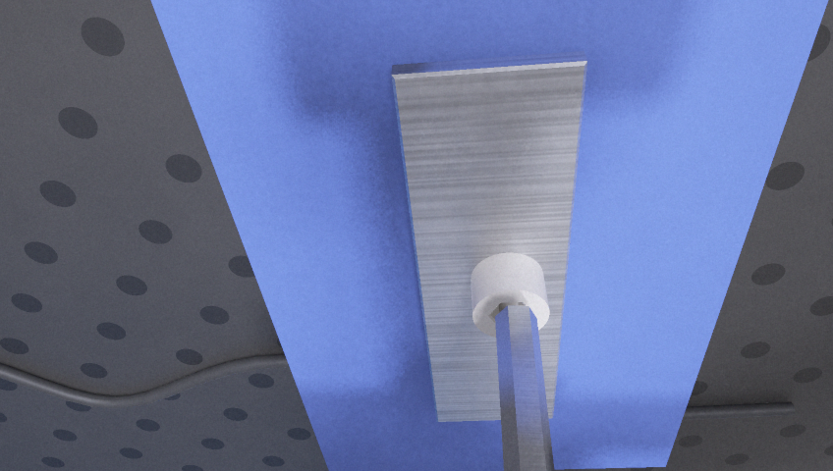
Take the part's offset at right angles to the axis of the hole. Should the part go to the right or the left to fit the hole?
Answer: It should go to the left.
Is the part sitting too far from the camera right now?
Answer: No
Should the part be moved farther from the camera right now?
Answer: Yes
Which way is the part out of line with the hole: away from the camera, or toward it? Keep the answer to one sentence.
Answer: It is out of line toward the camera.
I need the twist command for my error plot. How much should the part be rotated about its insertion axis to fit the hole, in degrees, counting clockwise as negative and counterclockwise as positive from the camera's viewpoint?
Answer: 6°
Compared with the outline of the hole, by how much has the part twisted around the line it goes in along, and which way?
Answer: Clockwise, 6°.
